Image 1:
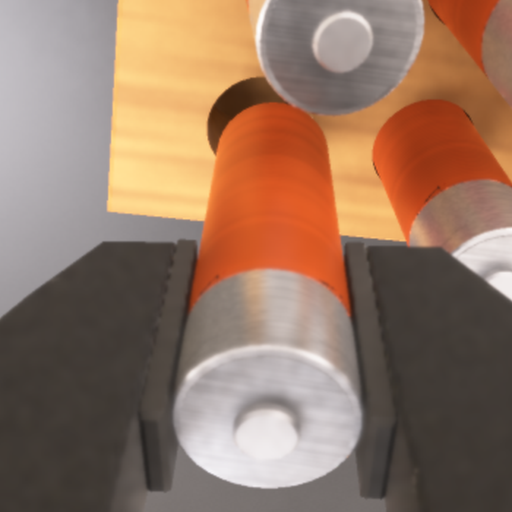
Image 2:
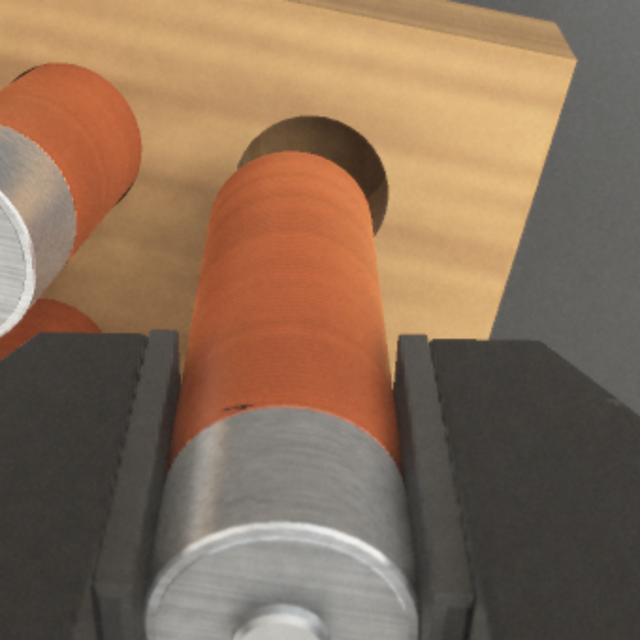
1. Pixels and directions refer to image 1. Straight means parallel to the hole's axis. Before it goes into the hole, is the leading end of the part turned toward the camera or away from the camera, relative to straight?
away

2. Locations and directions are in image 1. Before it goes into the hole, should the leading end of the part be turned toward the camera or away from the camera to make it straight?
toward

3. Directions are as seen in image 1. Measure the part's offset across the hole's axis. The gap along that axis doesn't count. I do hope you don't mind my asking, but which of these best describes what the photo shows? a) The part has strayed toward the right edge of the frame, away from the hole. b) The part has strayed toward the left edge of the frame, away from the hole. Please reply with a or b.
a

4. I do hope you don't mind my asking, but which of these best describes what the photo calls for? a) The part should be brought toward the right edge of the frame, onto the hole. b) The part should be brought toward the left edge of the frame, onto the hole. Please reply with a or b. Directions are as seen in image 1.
b

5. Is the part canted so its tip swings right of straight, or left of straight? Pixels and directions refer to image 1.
Right
